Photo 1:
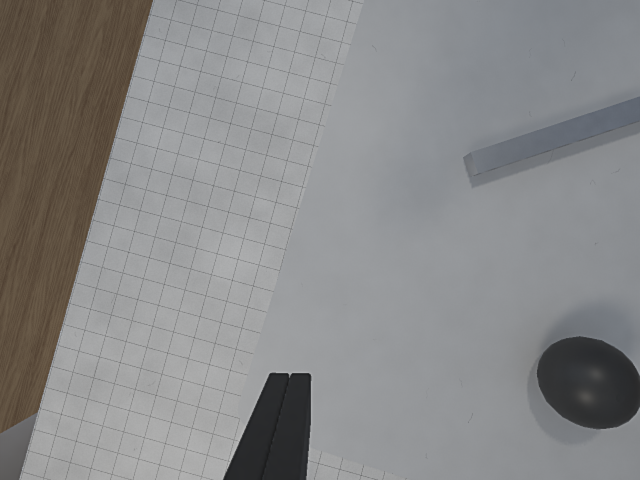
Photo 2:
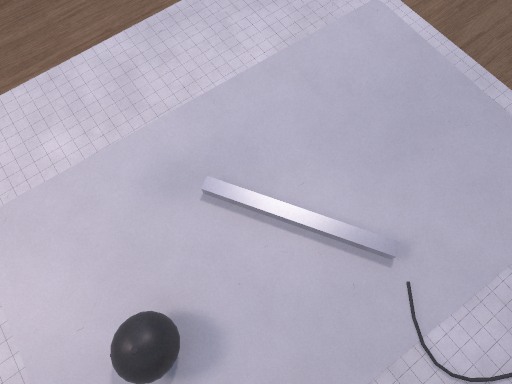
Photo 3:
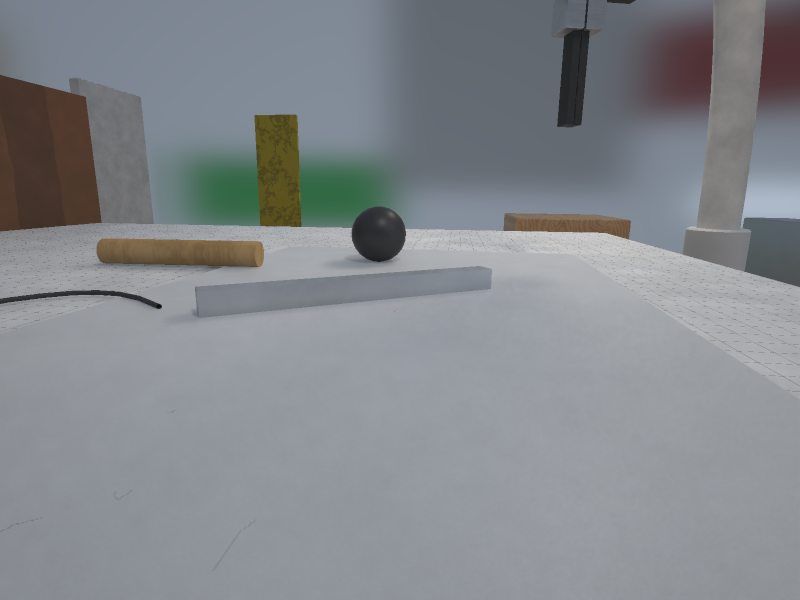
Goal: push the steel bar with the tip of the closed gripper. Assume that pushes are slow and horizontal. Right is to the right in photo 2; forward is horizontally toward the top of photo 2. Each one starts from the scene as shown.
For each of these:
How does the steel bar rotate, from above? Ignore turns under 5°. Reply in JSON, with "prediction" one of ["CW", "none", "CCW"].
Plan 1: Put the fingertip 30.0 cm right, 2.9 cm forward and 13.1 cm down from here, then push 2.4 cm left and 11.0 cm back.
{"prediction": "CW"}
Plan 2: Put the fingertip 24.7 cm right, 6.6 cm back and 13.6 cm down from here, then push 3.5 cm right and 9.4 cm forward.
{"prediction": "CW"}
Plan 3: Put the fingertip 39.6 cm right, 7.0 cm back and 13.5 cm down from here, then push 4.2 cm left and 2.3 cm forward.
{"prediction": "none"}
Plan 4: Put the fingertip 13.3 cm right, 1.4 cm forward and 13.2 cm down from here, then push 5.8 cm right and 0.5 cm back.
{"prediction": "none"}
